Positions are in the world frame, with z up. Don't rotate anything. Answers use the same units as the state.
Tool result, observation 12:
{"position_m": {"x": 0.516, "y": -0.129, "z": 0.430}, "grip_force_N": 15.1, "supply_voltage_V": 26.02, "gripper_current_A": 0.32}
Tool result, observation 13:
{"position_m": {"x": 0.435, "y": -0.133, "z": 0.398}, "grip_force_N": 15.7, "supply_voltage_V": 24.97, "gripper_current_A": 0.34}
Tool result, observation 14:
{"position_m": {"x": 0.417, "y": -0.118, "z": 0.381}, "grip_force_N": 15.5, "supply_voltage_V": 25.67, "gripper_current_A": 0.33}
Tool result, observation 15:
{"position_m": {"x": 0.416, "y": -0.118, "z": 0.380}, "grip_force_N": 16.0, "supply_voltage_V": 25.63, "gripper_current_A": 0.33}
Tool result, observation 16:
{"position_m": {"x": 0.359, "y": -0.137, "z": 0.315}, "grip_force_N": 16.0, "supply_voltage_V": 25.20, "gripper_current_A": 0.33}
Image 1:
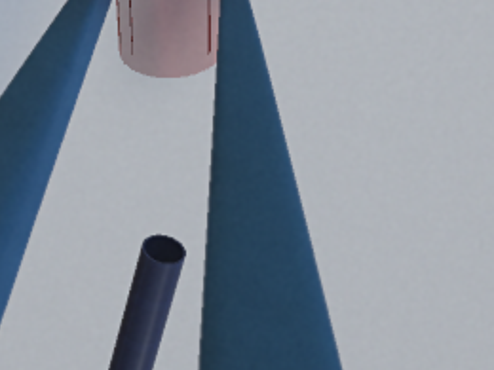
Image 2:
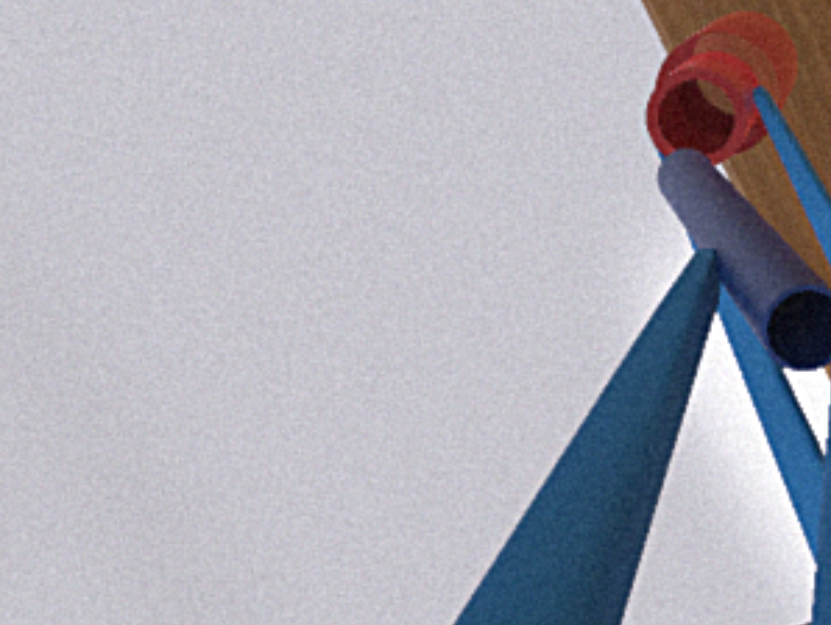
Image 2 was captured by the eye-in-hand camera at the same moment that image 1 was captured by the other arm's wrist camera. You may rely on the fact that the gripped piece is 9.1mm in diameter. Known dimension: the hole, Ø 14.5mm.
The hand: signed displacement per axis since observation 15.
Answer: {"x": -0.057, "y": -0.019, "z": -0.065}
